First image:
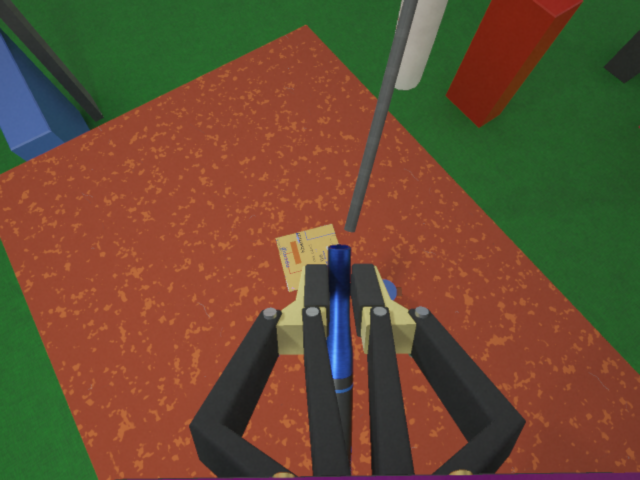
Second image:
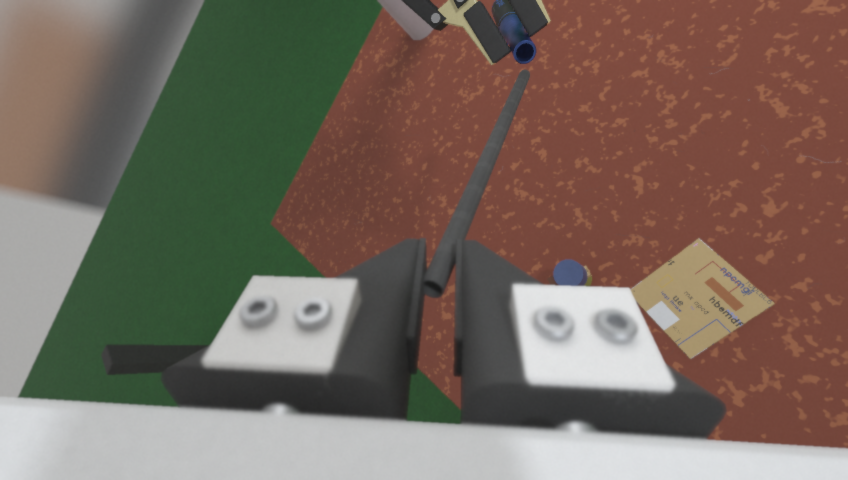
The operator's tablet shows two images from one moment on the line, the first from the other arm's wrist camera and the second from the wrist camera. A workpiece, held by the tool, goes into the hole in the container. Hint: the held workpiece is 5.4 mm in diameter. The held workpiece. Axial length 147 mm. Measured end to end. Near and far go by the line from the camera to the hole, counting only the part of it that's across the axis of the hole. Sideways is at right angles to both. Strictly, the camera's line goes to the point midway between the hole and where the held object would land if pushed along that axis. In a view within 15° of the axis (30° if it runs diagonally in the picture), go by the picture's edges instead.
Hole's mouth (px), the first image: (339, 246)
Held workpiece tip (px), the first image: (349, 230)
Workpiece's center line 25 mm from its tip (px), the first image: (363, 178)
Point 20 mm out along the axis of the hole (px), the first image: (339, 202)
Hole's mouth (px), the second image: (524, 52)
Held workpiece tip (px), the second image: (524, 75)
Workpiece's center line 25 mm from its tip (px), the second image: (516, 93)
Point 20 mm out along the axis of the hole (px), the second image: (530, 63)
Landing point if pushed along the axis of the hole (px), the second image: (522, 71)
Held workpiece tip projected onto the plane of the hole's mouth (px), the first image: (349, 243)
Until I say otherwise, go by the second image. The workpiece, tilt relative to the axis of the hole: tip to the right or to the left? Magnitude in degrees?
13° right
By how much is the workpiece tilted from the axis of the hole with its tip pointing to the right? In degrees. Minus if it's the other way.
13
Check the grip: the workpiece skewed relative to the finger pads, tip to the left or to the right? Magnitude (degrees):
14° right
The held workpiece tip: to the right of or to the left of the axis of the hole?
Left
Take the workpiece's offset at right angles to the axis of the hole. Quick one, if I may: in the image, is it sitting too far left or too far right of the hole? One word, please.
left
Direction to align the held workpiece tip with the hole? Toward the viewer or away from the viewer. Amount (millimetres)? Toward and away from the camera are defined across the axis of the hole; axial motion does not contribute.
7.6 mm toward
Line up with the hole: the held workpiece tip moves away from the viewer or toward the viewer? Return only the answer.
Toward
